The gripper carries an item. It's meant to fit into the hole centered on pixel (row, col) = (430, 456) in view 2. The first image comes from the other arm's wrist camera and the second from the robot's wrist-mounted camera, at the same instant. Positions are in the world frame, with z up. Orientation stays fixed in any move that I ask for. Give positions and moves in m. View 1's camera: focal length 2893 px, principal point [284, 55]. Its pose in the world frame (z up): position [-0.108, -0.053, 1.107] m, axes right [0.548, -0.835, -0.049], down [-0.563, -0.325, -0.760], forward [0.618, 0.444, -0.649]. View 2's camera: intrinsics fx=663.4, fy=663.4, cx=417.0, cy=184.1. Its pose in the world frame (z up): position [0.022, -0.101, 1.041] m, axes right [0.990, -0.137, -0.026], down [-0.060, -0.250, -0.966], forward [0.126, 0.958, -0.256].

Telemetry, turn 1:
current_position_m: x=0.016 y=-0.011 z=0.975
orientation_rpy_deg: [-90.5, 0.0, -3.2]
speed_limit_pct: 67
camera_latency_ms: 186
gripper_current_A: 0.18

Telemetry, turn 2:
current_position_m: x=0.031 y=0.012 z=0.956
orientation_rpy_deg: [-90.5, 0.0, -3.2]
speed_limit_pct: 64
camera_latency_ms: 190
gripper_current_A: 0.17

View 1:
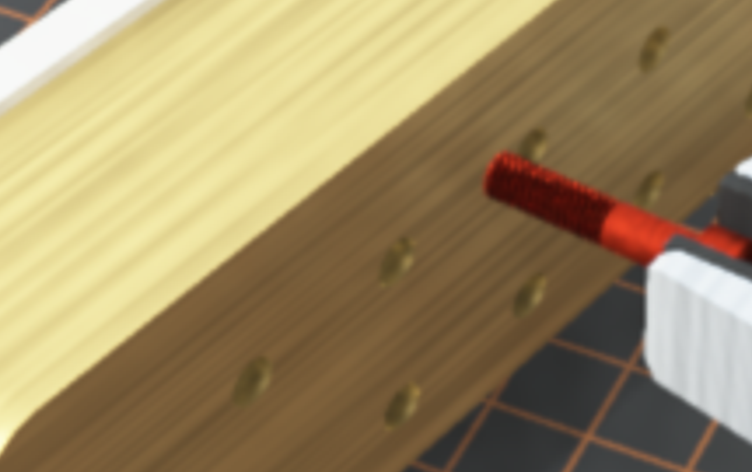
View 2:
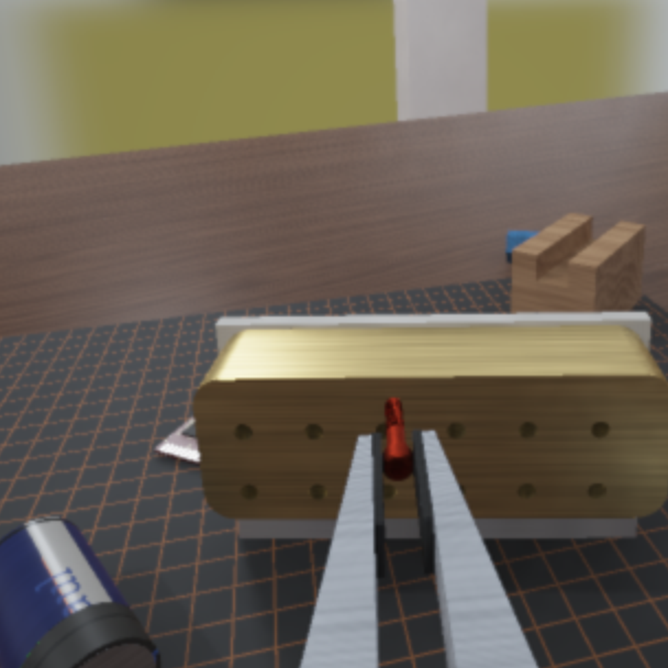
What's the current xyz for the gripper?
x=0.031 y=0.012 z=0.956
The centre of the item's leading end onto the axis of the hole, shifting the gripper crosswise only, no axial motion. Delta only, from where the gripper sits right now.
x=0.014 y=-0.002 z=-0.012
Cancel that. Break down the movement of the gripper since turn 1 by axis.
x=0.015 y=0.023 z=-0.019
